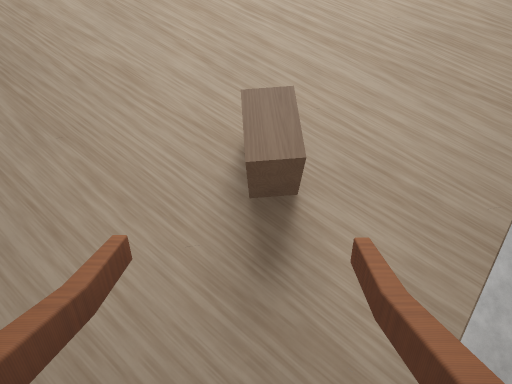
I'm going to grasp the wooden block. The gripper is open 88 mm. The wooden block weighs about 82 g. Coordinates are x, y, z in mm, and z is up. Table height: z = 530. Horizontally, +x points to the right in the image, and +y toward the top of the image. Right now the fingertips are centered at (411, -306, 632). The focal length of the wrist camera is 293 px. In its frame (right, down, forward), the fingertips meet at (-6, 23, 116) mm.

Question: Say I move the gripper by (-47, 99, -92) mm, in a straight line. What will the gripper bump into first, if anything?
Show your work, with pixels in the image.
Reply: Path of the gripper's tip: (239, 249) to (194, 160)
Height above the table: 102 mm to 10 mm
After 97 mm, a finger hits the wooden block at (268, 169).
Answer: The wooden block

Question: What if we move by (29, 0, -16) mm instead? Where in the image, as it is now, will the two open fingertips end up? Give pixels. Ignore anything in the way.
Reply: (207, 258) and (407, 260)

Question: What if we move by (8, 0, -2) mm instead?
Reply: (152, 249) and (371, 251)

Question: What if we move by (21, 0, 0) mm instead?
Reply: (181, 247) and (405, 250)

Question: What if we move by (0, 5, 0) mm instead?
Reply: (132, 236) and (350, 239)
